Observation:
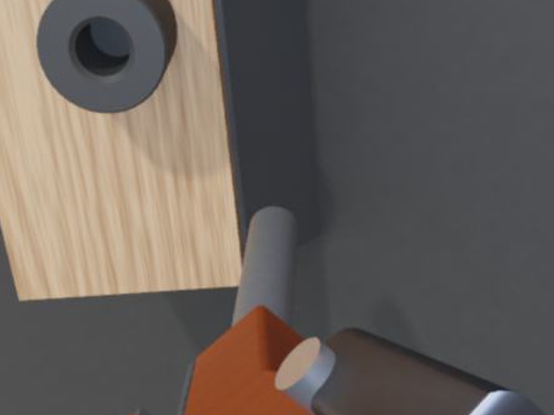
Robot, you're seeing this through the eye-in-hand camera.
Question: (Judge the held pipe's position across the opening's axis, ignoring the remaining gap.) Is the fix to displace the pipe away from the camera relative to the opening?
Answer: No
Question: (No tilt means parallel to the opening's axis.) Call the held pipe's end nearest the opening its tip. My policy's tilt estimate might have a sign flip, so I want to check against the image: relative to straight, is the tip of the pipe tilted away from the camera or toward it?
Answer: The tip is tilted toward the camera.
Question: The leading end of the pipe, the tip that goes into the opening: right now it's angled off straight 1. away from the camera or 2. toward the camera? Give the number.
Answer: 2
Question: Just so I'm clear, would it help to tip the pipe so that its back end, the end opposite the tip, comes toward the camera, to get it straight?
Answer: Yes
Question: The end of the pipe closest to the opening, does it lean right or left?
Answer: It leans right.
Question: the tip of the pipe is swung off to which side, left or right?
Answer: right
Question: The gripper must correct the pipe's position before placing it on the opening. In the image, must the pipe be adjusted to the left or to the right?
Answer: To the left
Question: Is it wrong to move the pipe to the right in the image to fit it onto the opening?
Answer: Yes
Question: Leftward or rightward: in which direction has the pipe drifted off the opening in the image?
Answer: Rightward
